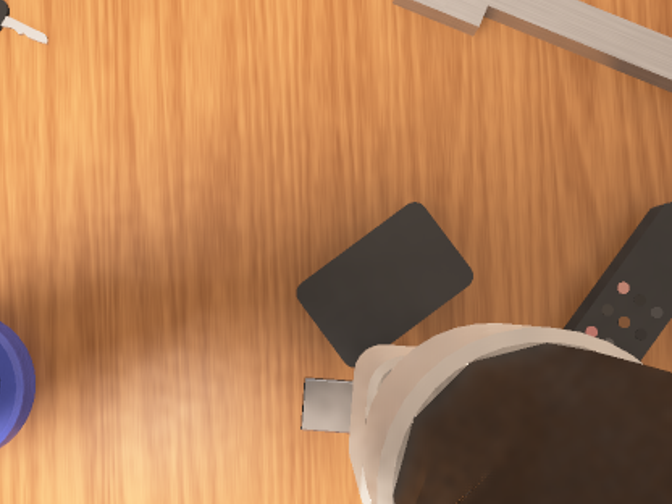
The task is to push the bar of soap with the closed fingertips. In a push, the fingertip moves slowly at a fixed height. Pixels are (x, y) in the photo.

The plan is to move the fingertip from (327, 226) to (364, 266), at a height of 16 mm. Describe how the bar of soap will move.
It slides along with almost no turn.
